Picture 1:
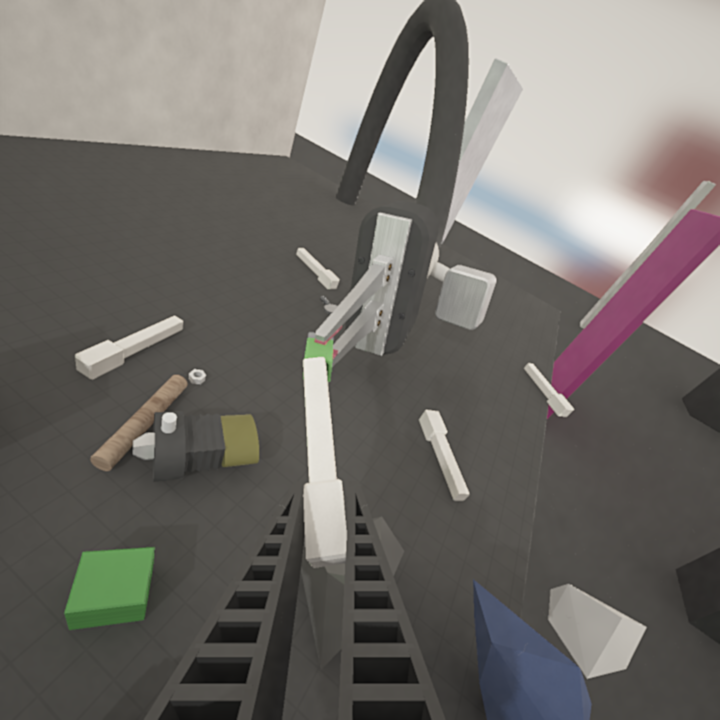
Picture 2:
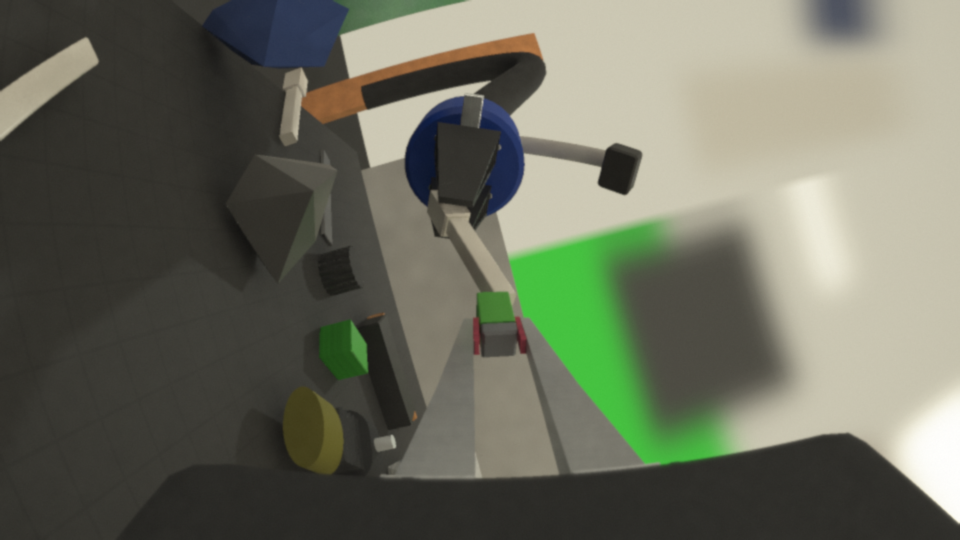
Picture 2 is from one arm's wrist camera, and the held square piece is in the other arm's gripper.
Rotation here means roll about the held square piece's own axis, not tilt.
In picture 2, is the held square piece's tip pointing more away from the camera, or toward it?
toward
